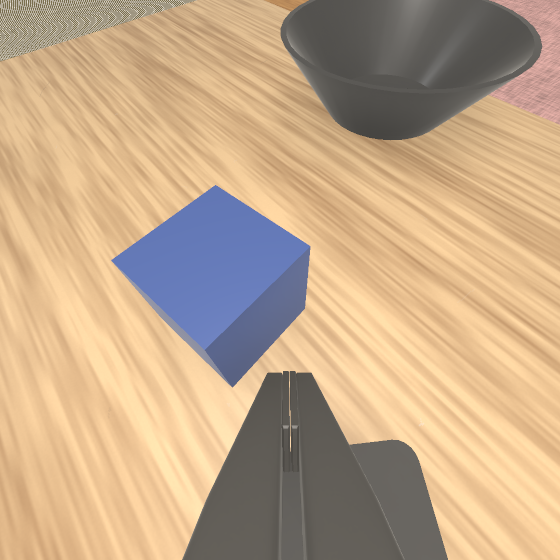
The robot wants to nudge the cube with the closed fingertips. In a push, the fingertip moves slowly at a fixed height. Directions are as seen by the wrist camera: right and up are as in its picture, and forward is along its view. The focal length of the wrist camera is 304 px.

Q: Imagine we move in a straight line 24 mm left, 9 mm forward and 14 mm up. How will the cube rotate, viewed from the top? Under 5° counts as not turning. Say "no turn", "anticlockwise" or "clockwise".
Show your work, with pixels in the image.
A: The push goes from (289, 389) to (223, 343).
In the image, it goes mostly left.
The center of mass is at (224, 288). Projected to the push's height, it's at (227, 297).
The push's line passes below the center of mass.
Pushing left, below the center of mass, turns it clockwise.
Answer: clockwise

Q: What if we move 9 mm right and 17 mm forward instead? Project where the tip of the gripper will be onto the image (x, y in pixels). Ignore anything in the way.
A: (311, 373)

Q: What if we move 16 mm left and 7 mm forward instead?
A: (245, 382)
